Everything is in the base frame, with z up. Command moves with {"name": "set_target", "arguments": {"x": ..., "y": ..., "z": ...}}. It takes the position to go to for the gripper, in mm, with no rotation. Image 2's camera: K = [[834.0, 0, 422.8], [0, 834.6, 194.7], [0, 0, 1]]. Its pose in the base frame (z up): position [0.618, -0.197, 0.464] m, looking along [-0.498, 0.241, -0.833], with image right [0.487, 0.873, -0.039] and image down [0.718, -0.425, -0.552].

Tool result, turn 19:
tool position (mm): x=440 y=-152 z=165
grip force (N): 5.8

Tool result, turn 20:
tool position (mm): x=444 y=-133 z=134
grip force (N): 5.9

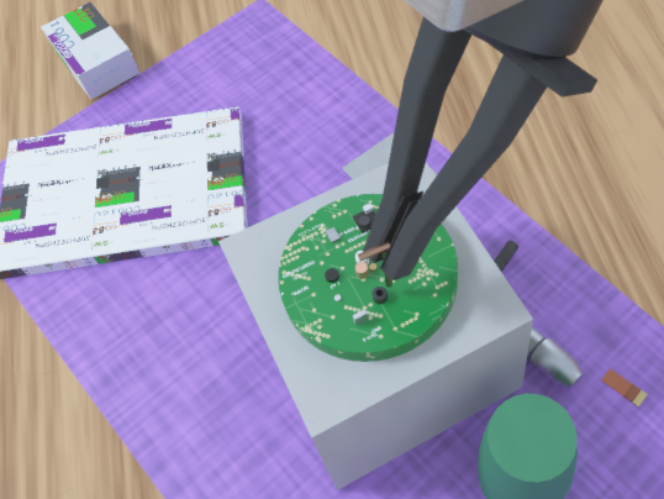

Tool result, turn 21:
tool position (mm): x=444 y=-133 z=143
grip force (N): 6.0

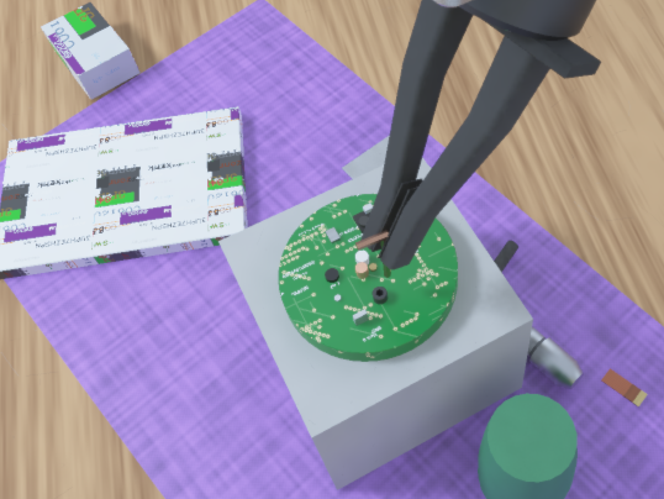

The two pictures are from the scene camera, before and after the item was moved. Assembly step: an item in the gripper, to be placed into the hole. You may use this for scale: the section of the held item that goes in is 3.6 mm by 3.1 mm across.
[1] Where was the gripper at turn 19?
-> x=440 y=-152 z=165
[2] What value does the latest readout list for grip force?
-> 6.0 N
